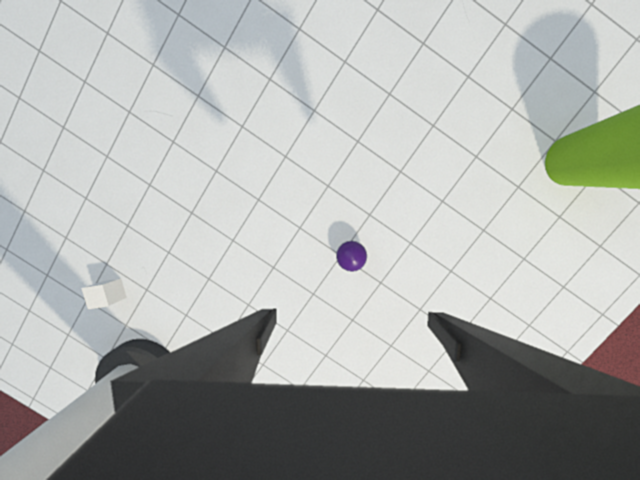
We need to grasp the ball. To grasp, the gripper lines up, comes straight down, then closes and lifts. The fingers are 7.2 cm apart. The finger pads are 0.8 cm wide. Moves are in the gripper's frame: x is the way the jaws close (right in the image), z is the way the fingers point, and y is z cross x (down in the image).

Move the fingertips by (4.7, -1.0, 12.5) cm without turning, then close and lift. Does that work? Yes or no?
No
